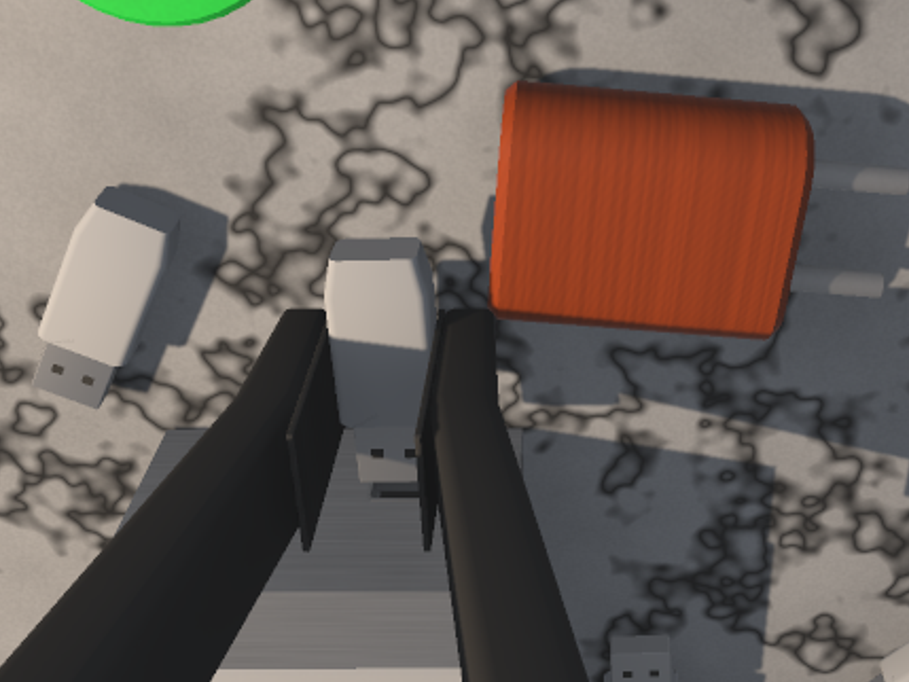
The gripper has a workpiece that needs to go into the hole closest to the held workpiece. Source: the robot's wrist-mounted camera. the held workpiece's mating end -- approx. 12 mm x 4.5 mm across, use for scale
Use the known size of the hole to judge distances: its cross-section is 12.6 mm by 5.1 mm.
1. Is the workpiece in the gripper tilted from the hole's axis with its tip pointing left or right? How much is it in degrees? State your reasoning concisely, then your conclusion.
Tip at (399, 473)
30 mm back along its center line: (382, 312)
If it were straight, that would be at (385, 318)
The difference has a component of 3.1 px left
At about 6.8 px/mm, that's 3.1 / 6.8 = 0.5 mm
Its back end leans asin(0.5 / 30) = 1° that way, so its tip points right
Final answer: right, 1°
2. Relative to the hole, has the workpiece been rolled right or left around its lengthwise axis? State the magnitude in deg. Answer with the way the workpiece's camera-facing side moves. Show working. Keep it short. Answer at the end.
Across its tip, its midline runs from (362, 474) to (436, 472)
Matched to the hole, that would run from (362, 474) to (436, 472)
So it's rolled about 0°
Final answer: 0°
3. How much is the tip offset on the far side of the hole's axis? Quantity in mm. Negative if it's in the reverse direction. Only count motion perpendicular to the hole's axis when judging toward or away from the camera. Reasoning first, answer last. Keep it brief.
Tip at (399, 473), hole at (408, 486)
Gap along the axis ≈ 10.3 mm
Pushed straight in, it lands at (403, 521)
Its miss has a component of 33.6 px toward the camera
Scale that way ≈ 4.35 px/mm
Offset = 33.6 / 4.35 = 7.7 mm
Final answer: -7.7
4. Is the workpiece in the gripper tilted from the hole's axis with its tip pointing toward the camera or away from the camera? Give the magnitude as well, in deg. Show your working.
If it were straight, the workpiece would be seen about 48° from end-on
It's seen about 51° from end-on
Its back end leans 51 - 48 = 3° away from the camera, so its tip points toward the camera
Final answer: toward, 3°
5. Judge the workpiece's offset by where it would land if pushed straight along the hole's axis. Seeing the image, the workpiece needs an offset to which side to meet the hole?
The right
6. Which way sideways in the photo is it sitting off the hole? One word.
left
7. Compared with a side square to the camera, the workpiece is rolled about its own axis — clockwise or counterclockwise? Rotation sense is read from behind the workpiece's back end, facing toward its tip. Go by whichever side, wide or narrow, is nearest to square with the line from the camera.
clockwise
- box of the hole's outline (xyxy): [369, 476, 447, 497]
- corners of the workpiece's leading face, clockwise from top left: (364, 464), (438, 463), (435, 482), (359, 483)
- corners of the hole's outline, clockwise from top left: (374, 476), (447, 476), (443, 497), (369, 497)
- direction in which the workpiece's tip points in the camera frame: [0.03, 0.93, 0.37]
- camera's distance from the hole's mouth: 19.8 cm
